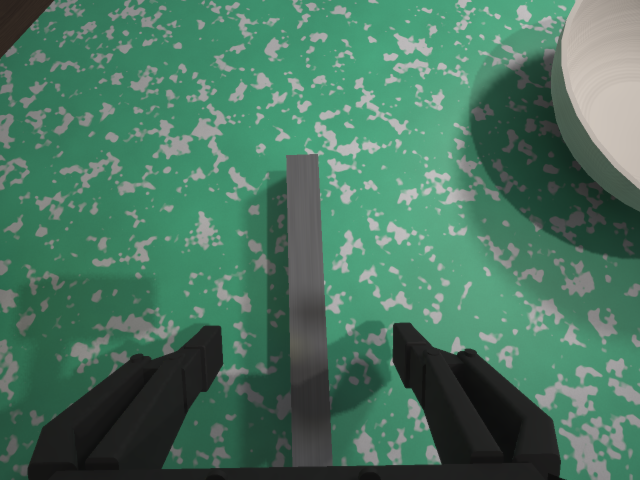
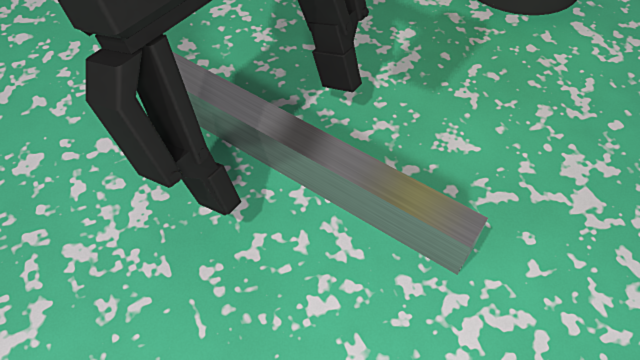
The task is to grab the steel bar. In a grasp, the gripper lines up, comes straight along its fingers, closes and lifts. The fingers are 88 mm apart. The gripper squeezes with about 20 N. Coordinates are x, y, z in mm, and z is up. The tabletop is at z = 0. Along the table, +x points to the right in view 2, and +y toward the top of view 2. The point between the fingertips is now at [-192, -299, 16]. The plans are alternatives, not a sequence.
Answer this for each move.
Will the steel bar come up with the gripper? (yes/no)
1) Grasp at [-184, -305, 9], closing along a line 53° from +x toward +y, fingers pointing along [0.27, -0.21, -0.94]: yes
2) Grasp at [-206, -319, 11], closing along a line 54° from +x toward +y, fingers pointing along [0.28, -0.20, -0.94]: yes
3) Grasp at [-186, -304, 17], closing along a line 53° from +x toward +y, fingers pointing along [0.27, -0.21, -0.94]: yes
